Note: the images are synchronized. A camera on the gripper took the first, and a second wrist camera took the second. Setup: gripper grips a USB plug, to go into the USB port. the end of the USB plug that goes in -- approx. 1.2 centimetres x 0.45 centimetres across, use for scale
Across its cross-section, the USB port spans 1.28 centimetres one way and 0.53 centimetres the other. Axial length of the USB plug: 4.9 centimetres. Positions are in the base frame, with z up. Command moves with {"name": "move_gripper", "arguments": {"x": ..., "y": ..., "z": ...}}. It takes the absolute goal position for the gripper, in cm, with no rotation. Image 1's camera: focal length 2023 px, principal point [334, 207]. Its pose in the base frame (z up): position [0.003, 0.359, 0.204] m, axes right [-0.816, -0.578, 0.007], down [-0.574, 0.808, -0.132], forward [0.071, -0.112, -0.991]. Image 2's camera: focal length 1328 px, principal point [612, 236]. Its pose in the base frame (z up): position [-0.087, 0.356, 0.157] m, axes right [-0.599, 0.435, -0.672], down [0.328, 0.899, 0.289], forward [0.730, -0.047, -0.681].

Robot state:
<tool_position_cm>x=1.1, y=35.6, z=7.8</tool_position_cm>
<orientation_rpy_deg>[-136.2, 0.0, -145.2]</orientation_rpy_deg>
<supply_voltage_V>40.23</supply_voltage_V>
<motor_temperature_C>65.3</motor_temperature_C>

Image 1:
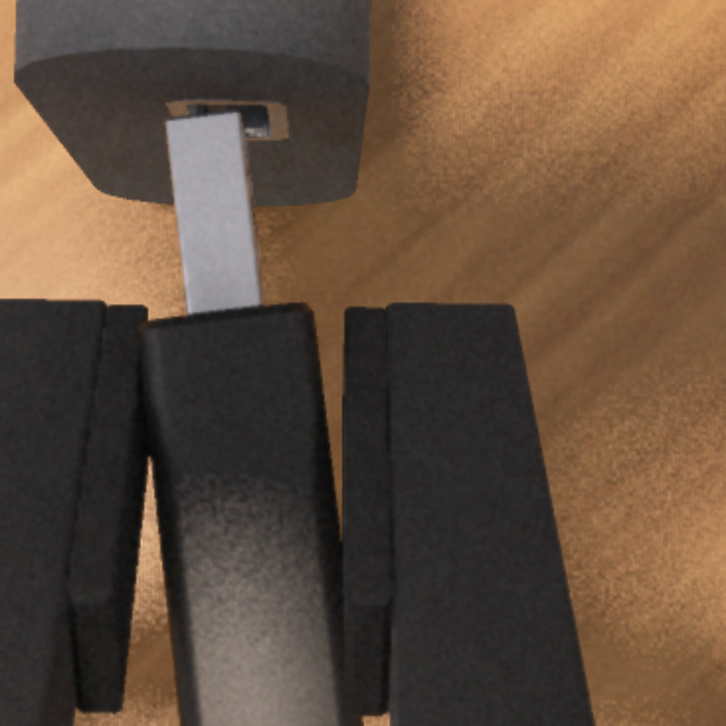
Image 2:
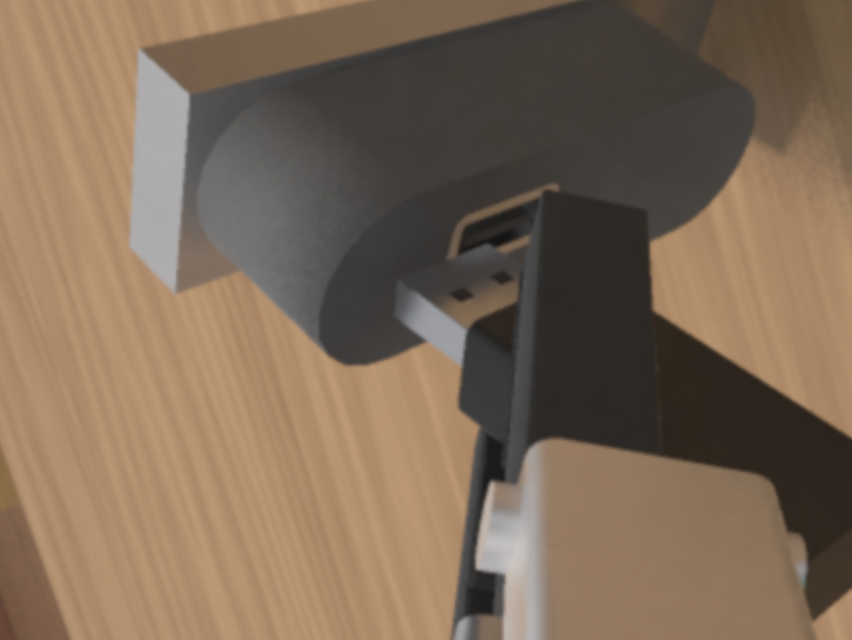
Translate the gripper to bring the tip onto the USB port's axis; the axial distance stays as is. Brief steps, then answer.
Now at x=1.1, y=35.6, z=7.8
Move by x=-0.1, y=-0.1, z=-1.1
x: 1.1 - 0.1 = 1.0
y: 35.6 - 0.1 = 35.5
z: 7.8 - 1.1 = 6.7
Answer: {"name": "move_gripper", "arguments": {"x": 1.0, "y": 35.5, "z": 6.7}}
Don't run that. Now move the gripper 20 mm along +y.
{"name": "move_gripper", "arguments": {"x": 1.1, "y": 37.6, "z": 7.8}}
